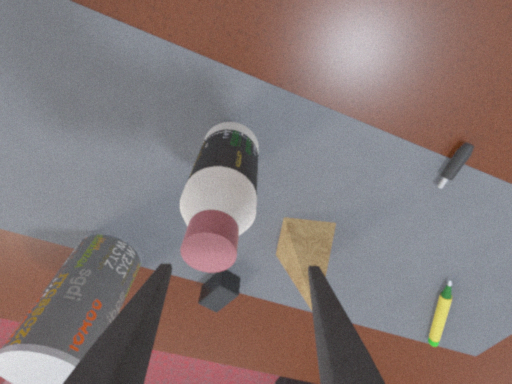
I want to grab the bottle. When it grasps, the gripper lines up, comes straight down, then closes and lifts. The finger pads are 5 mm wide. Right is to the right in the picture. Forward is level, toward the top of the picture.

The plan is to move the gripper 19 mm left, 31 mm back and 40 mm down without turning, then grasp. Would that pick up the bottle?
No.

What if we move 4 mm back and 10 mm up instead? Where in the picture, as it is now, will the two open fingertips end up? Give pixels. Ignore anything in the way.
(166, 292) and (310, 294)

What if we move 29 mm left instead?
(105, 265) and (240, 266)

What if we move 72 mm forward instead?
(132, 97) and (332, 97)

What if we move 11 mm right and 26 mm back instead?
(204, 304) and (326, 306)
